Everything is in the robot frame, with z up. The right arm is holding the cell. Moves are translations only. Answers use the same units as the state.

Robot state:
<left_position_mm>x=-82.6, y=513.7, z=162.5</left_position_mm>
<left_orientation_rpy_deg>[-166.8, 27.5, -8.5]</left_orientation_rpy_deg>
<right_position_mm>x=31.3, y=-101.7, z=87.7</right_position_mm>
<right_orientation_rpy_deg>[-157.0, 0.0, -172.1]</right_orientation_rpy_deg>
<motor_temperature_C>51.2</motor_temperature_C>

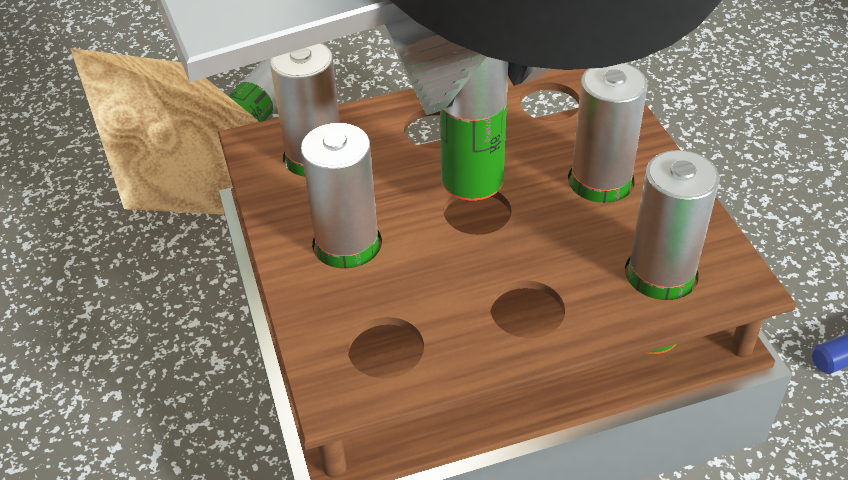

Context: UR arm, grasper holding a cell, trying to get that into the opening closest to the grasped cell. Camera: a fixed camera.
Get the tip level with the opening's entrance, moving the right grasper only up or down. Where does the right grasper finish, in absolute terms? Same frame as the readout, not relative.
x=31.3, y=-101.7, z=80.3

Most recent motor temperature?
51.2 C
